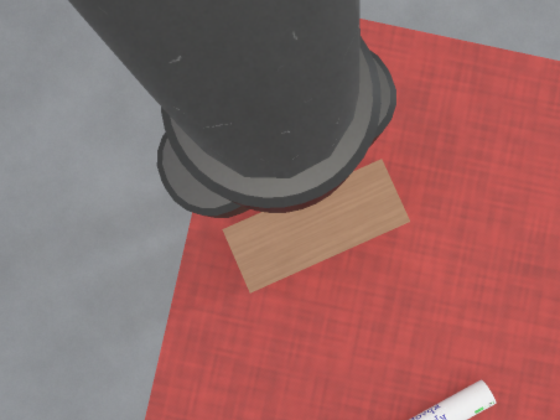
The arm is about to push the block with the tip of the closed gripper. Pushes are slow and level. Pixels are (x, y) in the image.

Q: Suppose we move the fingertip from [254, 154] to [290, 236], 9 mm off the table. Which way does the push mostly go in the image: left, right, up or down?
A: down

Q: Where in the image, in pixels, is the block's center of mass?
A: [315, 225]

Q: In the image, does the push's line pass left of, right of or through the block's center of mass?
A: Left of it

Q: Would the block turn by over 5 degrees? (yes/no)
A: yes
